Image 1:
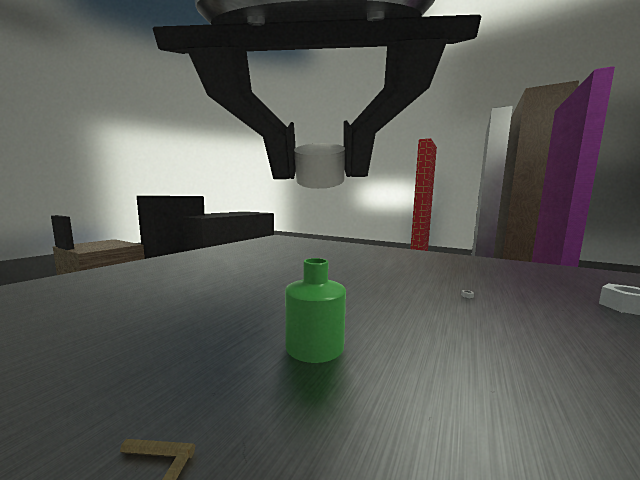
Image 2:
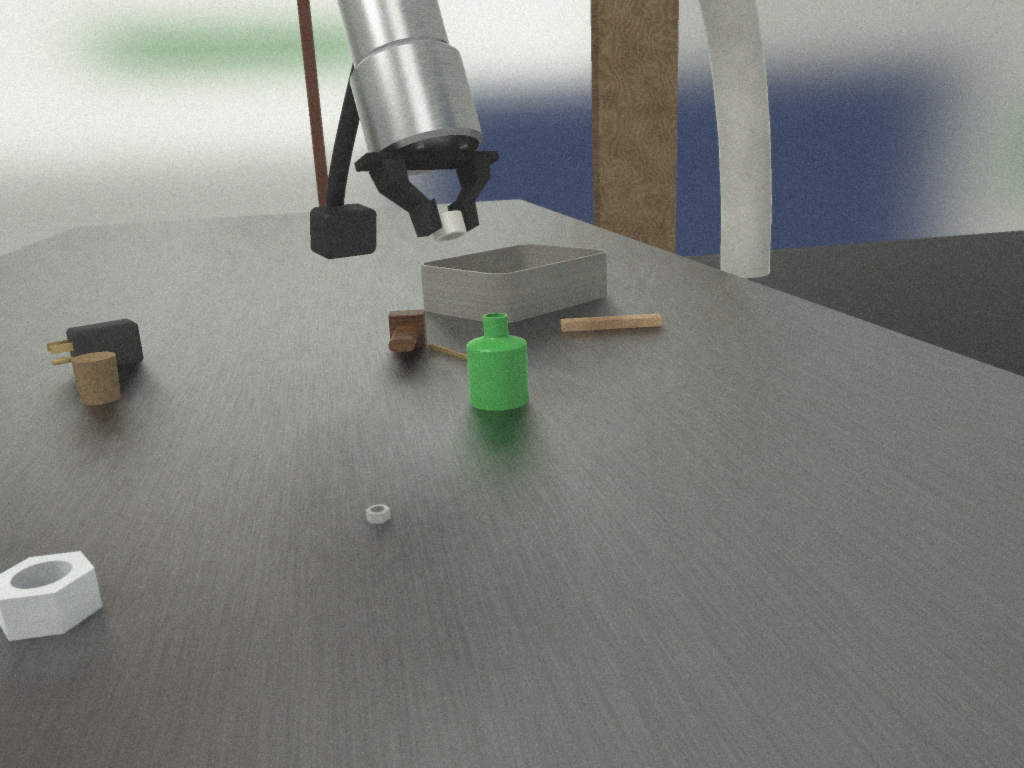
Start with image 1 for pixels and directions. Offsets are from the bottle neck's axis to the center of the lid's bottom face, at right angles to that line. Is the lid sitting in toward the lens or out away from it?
in

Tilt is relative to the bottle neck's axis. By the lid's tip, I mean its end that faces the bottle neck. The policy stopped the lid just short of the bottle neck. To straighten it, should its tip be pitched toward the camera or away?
Its tip should be pitched toward the camera.

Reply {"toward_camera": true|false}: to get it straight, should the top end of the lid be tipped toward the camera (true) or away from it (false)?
{"toward_camera": false}

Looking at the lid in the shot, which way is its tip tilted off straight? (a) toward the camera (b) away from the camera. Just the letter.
b

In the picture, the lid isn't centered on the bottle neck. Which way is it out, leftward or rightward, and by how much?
Rightward, 1.7 mm

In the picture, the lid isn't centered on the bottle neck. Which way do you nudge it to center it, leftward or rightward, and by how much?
Leftward, 1.7 mm
